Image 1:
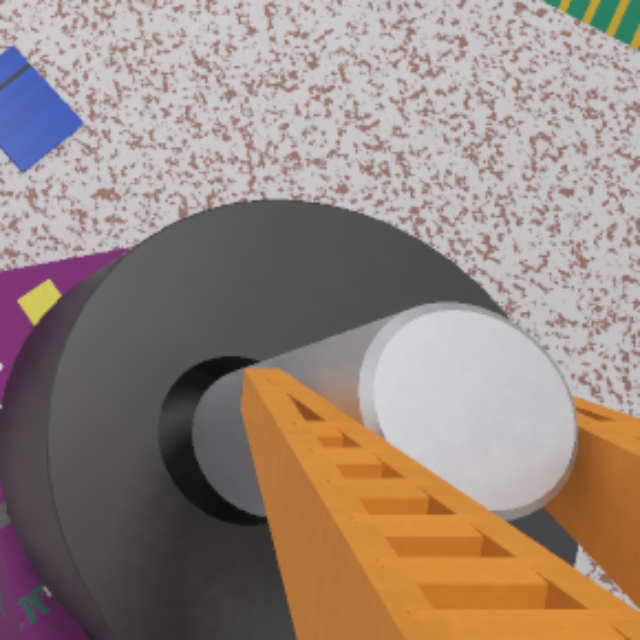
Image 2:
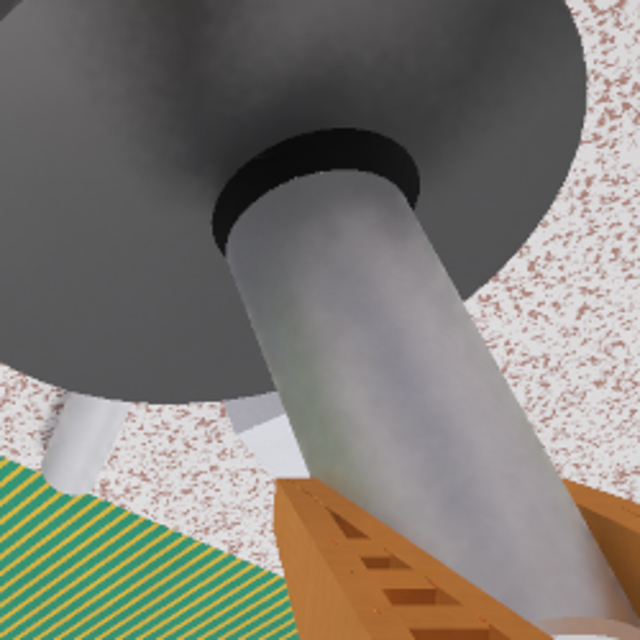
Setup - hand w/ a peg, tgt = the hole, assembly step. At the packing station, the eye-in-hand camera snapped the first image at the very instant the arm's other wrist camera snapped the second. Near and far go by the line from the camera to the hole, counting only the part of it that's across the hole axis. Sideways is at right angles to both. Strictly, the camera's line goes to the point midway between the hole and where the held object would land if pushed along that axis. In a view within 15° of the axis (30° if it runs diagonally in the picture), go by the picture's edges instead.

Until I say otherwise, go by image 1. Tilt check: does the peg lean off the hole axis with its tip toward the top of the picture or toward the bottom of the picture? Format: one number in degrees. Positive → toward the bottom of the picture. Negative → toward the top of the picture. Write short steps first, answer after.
Tip at (262, 441)
30 mm back along its center line: (371, 423)
If it were straight, that would be at (379, 439)
The difference has a component of 16.1 px toward the top of the picture
At about 10.49 px/mm, that's 16.1 / 10.49 = 1.5 mm
Its rear end leans asin(1.5 / 30) = 3° that way, so its tip points toward the bottom of the picture
Answer: 3
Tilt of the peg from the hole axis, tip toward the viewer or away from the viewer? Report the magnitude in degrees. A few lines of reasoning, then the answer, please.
If it were straight, the peg would be seen about 21° from end-on
It's seen about 21° from end-on
Its rear end leans 21 - 21 = 0°
Answer: 0°
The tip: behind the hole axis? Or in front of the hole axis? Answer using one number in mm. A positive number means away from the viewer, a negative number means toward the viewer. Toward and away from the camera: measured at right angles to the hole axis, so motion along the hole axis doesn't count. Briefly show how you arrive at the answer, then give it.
Image 1: tip at (262, 441), hole at (239, 439)
Image 2: tip at (313, 229), hole at (314, 207)
Let g be the gap along the axis, d the offset away from image 1's camera, and s the offset downward in image 1
s ≈ 0.4 mm
In image 1 it looks 2.6 mm out along the axis: 0.35 g + 0.94 d = 2.6
In image 2 it looks 2.0 mm out along the axis: 0.72 g - 0.37 d - 0.59 s = 2.0
Solving: g = 3.8 mm, d = 1.4 mm
Answer: 1.4
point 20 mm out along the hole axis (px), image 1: (305, 437)
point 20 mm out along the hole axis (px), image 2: (383, 348)
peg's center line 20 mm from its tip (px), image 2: (385, 383)
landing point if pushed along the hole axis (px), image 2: (301, 205)
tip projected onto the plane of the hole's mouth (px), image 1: (250, 441)
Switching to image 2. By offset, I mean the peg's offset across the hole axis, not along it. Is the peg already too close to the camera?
Yes
